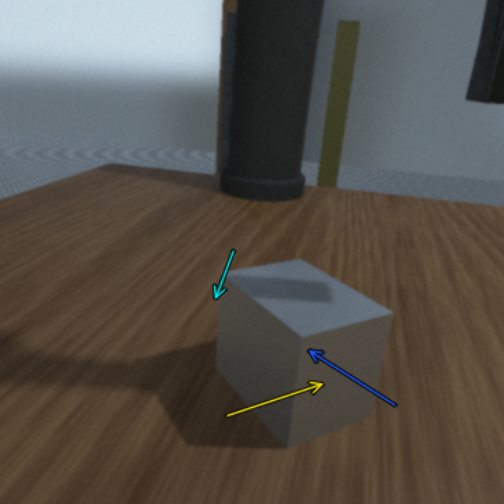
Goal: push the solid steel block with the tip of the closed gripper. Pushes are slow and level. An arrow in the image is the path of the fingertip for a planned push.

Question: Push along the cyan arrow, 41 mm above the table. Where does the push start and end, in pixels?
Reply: From (233, 250) to (215, 297)

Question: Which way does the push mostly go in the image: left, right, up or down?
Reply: down

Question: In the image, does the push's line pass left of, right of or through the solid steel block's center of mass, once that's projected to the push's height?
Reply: Left of it

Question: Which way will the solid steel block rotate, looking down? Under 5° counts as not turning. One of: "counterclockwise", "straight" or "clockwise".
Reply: counterclockwise
